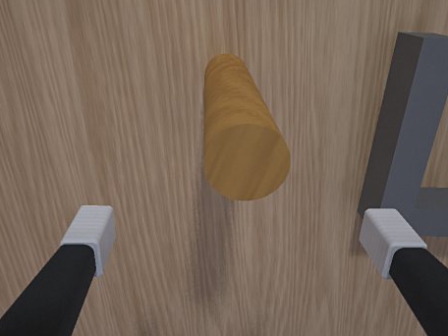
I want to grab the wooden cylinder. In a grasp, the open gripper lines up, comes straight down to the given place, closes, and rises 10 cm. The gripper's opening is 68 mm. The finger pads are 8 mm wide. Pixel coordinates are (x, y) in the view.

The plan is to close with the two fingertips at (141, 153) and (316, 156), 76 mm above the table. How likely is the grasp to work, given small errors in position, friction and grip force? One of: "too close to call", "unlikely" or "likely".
unlikely
